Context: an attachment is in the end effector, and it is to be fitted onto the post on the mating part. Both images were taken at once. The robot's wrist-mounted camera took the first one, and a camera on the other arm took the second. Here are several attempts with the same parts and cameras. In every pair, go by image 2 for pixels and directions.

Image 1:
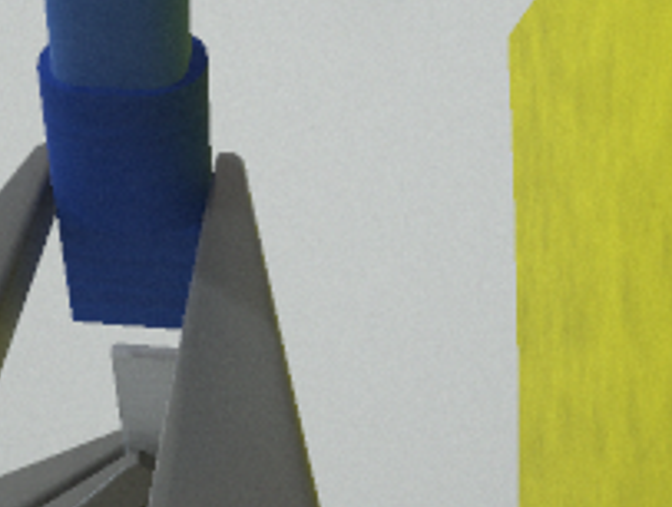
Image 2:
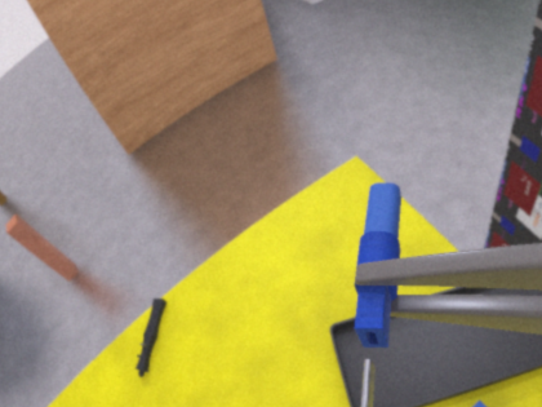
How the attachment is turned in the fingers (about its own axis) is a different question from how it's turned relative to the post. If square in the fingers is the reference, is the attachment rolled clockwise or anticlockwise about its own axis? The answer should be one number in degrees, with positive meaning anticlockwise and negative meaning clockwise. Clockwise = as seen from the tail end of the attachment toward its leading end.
0
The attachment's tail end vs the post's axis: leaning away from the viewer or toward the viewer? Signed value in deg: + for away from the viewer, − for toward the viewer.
0
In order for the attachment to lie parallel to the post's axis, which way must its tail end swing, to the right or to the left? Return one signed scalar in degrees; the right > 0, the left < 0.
0
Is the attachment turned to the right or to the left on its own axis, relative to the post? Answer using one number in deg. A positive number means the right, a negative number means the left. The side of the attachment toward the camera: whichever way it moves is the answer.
0
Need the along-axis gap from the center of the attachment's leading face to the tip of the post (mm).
11 mm

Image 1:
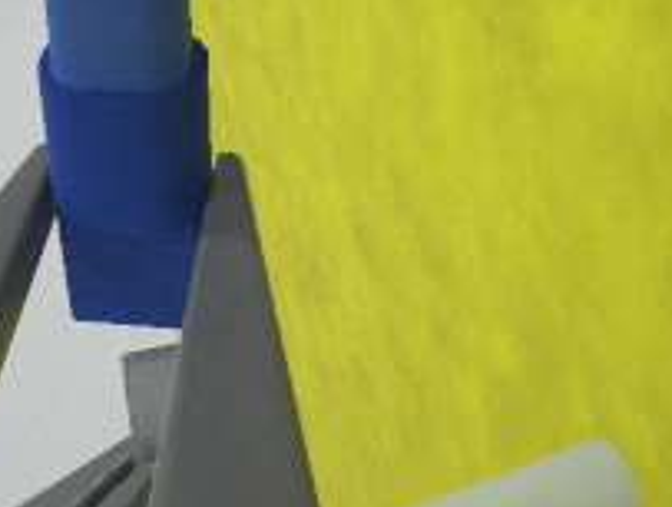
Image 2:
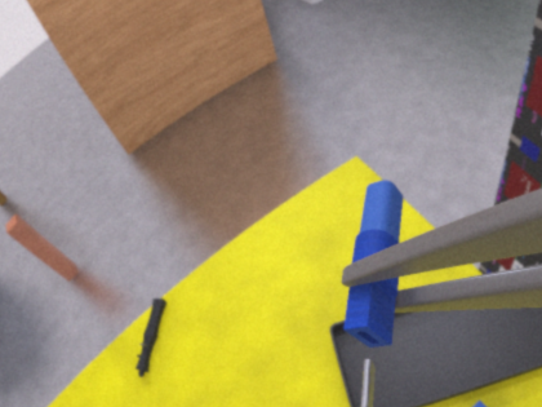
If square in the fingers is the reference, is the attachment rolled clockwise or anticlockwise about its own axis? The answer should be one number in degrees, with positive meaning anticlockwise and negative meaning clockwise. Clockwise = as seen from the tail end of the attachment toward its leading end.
0
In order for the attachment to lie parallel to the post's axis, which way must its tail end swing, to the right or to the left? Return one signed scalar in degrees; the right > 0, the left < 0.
-1
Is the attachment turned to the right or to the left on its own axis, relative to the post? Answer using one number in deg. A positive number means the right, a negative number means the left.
-22
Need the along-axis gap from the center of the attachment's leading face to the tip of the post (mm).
10 mm

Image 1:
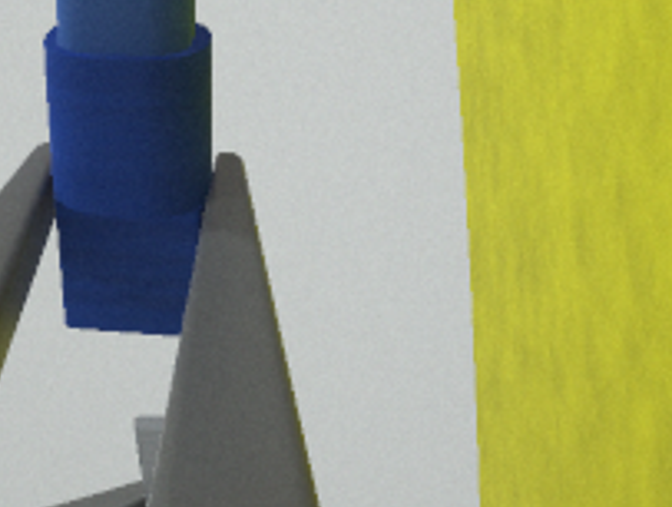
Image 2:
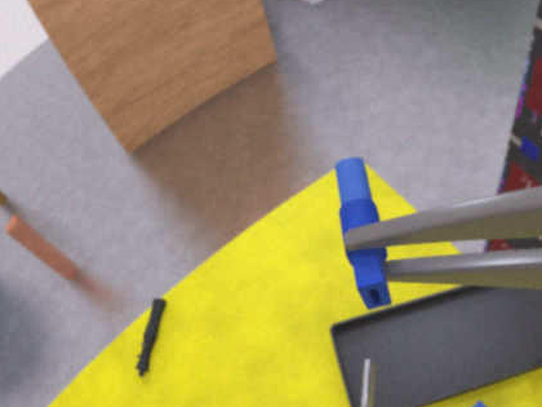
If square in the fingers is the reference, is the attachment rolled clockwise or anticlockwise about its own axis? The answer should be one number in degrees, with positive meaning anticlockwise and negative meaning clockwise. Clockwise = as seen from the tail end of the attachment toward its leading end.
0
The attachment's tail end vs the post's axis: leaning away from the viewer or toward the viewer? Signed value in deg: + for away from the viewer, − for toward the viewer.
+3
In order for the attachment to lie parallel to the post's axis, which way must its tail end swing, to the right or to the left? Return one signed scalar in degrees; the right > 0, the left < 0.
+14
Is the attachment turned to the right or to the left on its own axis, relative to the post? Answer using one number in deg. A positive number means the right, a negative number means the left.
-4
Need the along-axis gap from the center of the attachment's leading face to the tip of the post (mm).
27 mm

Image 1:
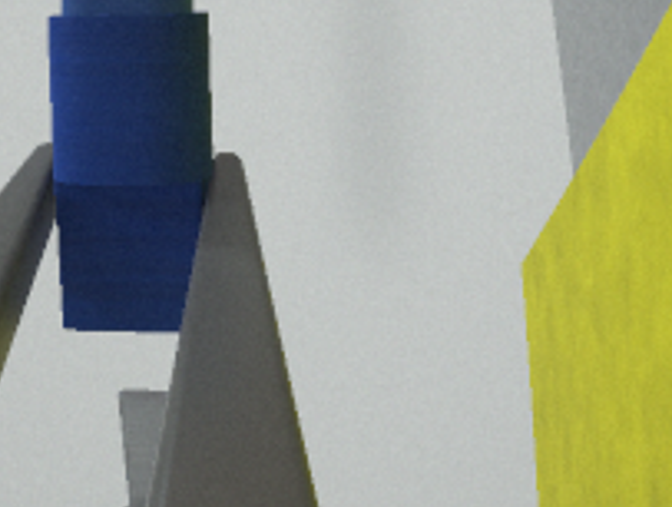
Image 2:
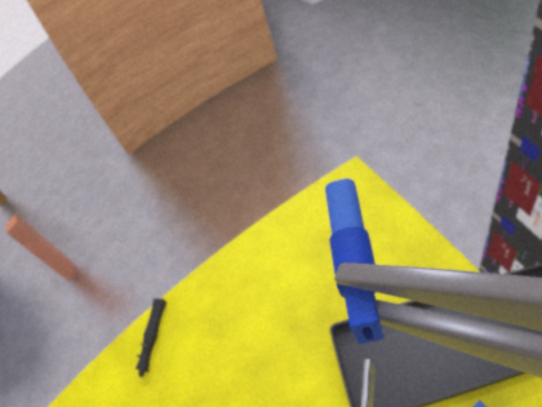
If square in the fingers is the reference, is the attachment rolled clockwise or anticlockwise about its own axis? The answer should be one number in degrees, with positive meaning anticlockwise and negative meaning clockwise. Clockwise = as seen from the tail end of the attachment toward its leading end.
-1
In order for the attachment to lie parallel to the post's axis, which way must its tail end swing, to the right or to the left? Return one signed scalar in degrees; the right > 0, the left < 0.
+15
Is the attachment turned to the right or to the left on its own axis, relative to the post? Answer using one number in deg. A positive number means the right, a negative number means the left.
0
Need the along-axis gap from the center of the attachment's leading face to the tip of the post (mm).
12 mm

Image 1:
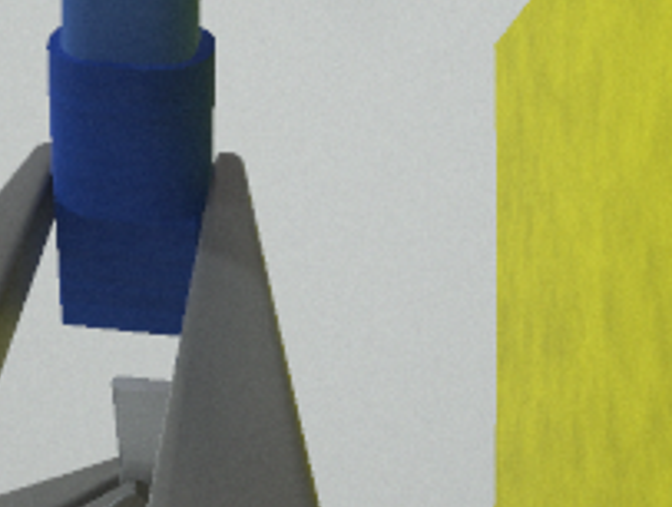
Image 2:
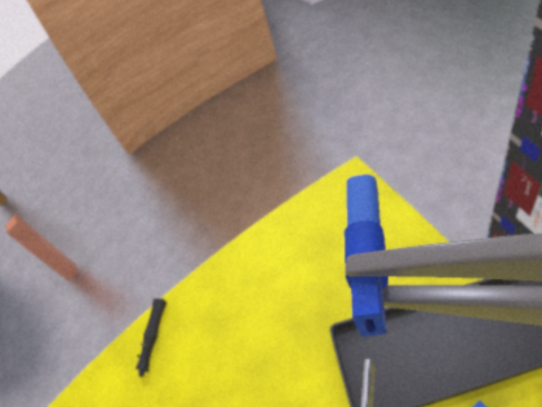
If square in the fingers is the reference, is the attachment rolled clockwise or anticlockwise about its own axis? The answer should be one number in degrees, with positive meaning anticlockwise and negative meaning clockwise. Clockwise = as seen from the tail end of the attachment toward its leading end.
0
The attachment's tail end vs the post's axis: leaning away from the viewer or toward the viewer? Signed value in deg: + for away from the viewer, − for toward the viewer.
+2
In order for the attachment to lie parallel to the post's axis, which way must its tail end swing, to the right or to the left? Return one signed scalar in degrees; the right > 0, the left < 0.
+8
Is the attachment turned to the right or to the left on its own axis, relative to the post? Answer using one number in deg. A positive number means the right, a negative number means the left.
0
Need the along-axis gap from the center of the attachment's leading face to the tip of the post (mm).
15 mm

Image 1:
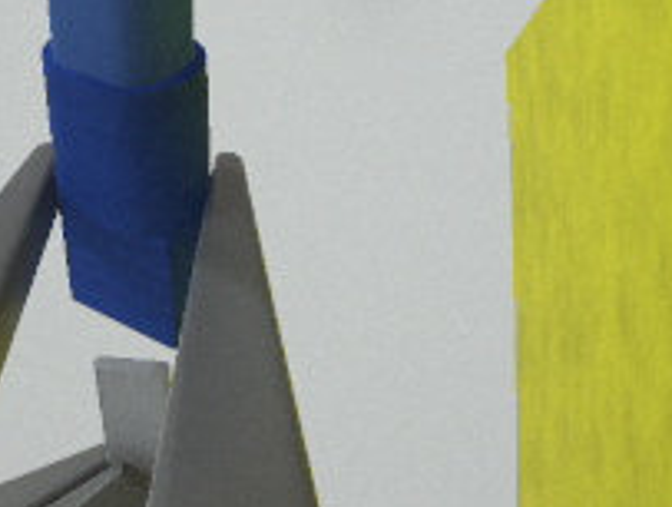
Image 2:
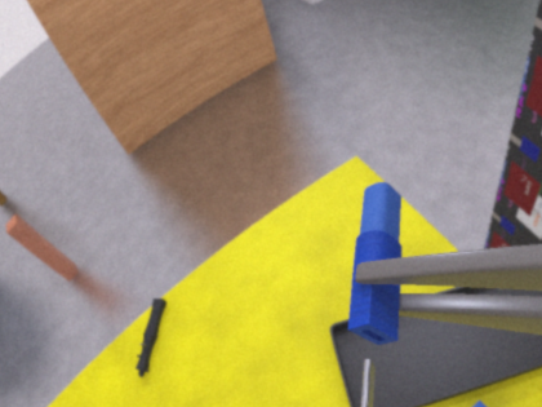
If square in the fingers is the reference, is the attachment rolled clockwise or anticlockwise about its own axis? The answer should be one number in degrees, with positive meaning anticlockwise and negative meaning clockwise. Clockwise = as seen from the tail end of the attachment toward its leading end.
-29
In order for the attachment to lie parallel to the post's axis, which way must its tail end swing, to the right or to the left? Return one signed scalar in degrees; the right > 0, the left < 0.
+1
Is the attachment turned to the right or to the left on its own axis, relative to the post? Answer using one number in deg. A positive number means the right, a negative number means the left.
-29
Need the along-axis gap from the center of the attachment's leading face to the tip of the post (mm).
13 mm
